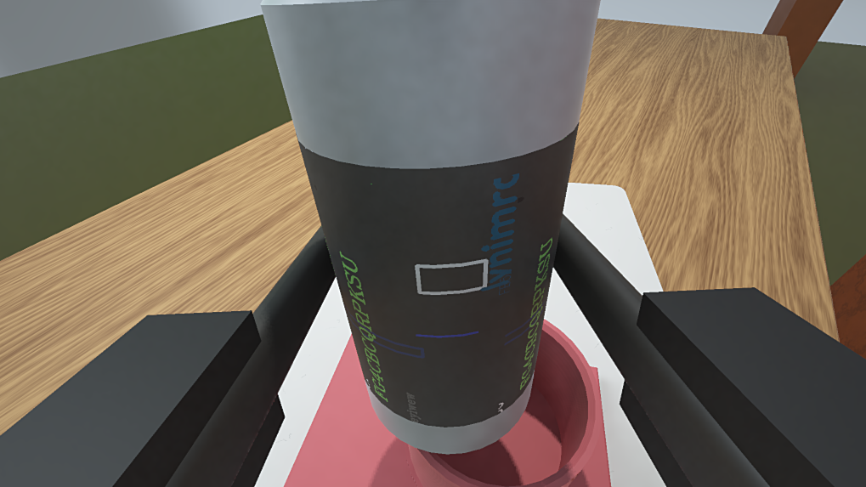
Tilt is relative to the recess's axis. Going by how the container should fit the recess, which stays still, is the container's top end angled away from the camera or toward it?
The top end is angled 7.0 degrees away from the camera.

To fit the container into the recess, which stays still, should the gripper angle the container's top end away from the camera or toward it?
Angle the top end 7.0 degrees toward the camera.

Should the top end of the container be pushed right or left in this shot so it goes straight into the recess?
Right.

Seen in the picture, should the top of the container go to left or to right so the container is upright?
right

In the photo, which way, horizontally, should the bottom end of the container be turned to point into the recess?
Left

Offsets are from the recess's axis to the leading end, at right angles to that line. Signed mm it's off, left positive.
19 mm

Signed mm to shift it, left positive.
-19 mm
